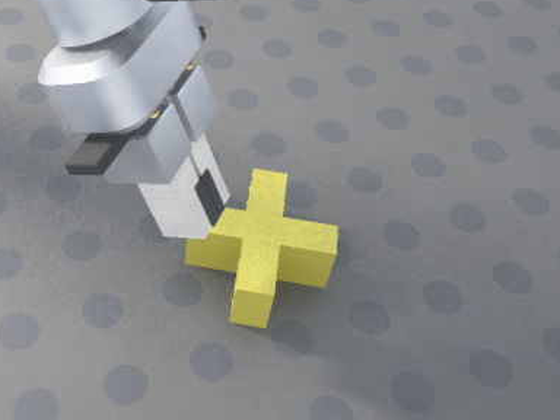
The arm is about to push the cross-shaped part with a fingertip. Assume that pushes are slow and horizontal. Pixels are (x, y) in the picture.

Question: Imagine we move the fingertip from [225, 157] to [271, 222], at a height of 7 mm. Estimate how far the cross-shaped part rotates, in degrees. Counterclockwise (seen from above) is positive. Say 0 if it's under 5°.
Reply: -26
